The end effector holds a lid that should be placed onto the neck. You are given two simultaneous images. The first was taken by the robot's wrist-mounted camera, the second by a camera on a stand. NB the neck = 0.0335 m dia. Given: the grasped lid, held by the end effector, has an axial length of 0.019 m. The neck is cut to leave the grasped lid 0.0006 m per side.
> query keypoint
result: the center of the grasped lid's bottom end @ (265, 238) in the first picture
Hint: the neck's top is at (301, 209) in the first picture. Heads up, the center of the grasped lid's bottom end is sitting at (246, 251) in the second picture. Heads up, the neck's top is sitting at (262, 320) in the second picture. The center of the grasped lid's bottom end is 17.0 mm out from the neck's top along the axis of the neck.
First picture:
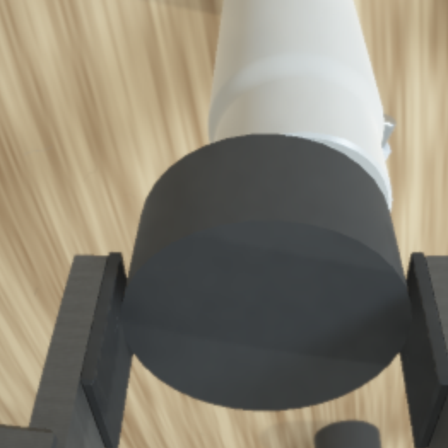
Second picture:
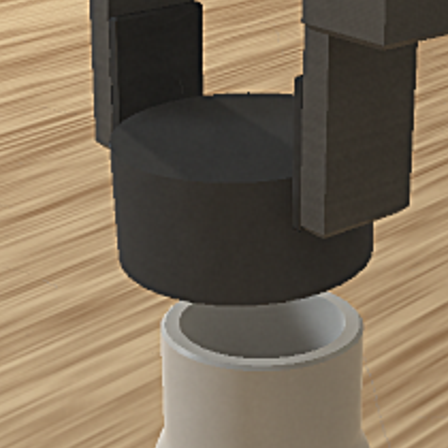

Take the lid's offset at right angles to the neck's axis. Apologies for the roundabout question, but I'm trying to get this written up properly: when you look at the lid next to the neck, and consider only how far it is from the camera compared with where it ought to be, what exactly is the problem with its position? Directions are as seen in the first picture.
It's too close to the camera
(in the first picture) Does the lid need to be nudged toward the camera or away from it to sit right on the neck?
Away from it
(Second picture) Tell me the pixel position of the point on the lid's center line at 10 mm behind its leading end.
(243, 190)
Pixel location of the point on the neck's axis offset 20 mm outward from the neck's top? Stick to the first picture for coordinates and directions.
(305, 291)
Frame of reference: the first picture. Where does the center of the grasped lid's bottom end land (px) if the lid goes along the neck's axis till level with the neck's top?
(265, 171)
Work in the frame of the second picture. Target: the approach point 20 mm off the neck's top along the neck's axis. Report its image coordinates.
(261, 207)
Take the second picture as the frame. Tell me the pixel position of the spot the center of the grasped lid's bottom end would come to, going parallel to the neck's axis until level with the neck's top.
(247, 350)
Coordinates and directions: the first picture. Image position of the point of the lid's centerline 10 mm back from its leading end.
(266, 284)
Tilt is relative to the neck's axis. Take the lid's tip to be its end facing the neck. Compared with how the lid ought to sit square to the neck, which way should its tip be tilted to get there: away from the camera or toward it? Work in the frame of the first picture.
Toward it
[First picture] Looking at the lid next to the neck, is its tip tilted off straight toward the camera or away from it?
Its tip is tilted off away from the camera.
